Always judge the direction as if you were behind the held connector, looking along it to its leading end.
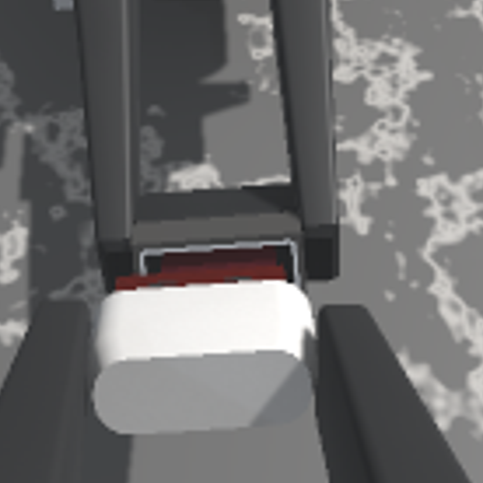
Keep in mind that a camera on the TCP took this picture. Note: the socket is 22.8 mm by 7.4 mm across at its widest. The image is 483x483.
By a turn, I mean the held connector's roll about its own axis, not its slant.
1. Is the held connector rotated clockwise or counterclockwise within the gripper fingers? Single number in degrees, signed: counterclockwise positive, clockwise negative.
6.1
